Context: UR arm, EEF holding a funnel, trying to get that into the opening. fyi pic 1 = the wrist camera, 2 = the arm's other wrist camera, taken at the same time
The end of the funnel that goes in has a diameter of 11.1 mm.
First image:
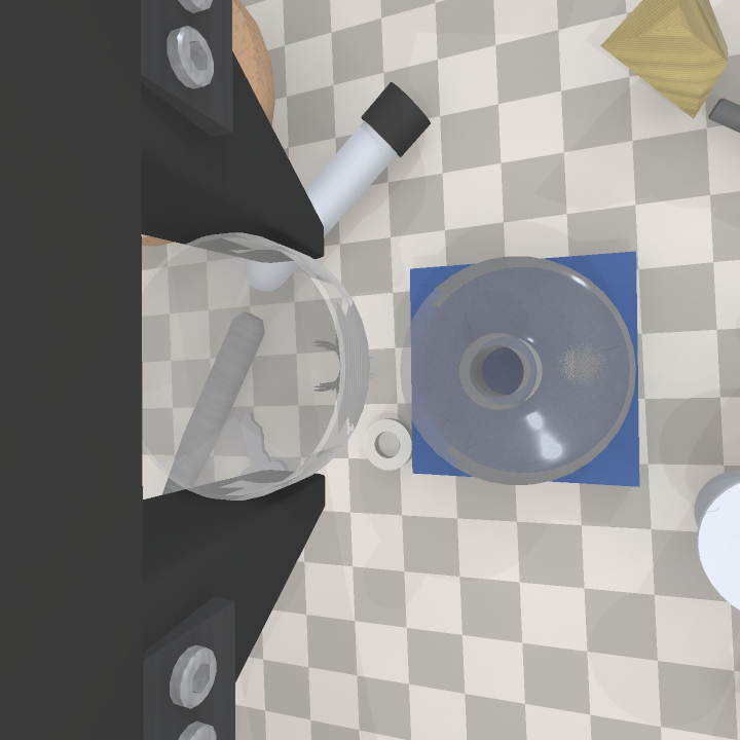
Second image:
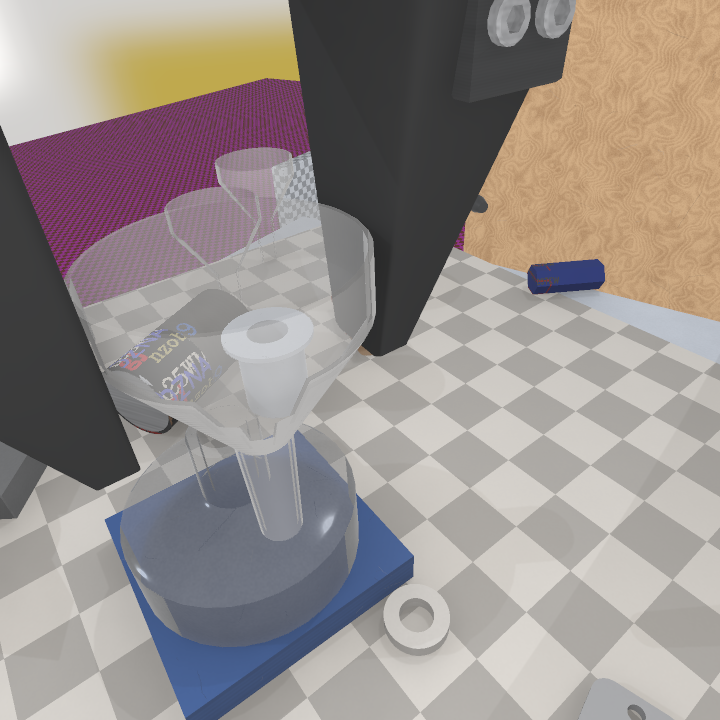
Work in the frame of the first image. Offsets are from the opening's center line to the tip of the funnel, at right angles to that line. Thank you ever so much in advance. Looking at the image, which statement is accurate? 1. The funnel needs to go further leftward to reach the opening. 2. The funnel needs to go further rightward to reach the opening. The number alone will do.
2

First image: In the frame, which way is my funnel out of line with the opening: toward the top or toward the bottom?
top
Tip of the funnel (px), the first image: [363, 365]
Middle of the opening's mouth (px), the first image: [496, 371]
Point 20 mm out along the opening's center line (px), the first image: [482, 372]
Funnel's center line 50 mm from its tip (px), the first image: [262, 366]
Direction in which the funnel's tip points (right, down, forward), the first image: [0.36, 0.00, 0.93]
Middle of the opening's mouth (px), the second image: [222, 429]
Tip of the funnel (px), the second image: [281, 522]
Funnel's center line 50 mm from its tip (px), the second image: [238, 322]
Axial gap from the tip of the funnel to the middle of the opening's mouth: 0.2 mm
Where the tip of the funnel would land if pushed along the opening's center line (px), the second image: [281, 523]
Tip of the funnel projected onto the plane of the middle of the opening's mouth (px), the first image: [364, 365]
